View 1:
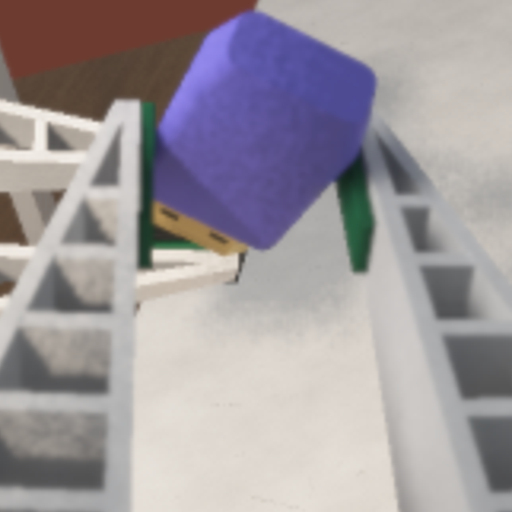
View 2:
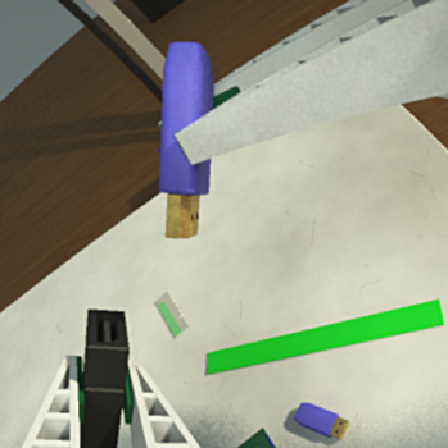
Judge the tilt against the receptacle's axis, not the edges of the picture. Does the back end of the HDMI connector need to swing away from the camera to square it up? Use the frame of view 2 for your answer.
No
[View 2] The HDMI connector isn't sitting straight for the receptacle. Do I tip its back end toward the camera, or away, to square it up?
Toward
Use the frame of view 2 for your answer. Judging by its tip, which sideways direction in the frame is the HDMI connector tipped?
Right
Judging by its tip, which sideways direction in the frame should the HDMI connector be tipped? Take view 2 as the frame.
Left
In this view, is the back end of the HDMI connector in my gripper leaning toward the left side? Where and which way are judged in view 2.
Yes
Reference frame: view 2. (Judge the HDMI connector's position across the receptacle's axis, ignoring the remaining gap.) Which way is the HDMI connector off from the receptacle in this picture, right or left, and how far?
Right, 14 mm
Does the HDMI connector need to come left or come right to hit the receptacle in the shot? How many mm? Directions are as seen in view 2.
Left, 14 mm
